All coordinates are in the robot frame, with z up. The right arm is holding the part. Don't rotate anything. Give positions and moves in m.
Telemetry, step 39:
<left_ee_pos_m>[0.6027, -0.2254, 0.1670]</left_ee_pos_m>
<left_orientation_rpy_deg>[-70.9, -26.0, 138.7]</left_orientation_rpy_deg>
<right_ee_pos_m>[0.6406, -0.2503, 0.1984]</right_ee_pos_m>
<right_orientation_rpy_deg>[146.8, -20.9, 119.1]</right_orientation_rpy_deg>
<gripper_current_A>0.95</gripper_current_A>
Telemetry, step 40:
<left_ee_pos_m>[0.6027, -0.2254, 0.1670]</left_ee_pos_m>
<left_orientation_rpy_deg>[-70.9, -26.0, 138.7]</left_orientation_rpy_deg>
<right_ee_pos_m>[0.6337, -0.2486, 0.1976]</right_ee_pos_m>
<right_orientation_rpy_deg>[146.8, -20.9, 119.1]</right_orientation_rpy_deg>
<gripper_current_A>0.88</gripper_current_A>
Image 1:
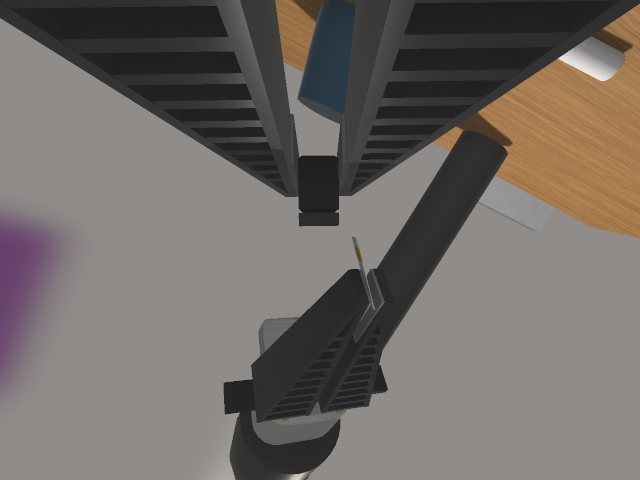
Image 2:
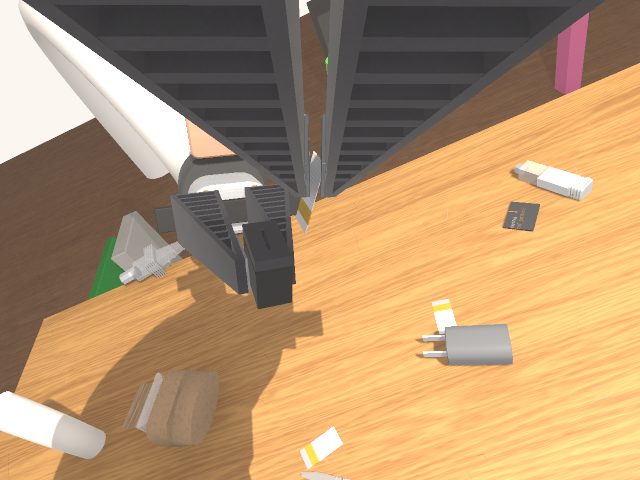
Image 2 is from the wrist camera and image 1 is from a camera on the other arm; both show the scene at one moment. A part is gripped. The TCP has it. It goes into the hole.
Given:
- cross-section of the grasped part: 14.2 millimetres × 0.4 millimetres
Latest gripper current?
0.88 A
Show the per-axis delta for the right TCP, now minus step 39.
[-0.0069, 0.0017, -0.0008]
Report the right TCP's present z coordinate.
0.1976
